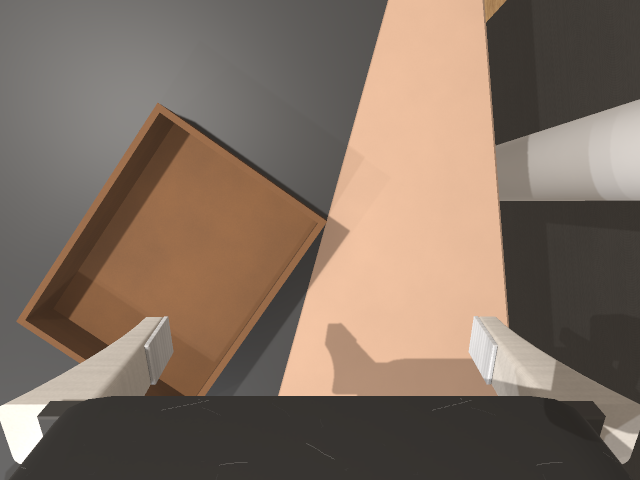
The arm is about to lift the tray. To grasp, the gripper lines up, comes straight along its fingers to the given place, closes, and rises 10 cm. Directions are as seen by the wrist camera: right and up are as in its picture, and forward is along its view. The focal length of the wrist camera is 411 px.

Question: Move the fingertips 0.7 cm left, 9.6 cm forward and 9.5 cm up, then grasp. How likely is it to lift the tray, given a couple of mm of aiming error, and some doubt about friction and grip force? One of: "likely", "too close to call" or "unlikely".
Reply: unlikely

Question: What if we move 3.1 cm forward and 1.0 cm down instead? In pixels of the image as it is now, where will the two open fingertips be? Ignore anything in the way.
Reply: (197, 341) and (444, 341)

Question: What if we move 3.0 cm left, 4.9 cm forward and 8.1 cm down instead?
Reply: (146, 479) and (371, 479)
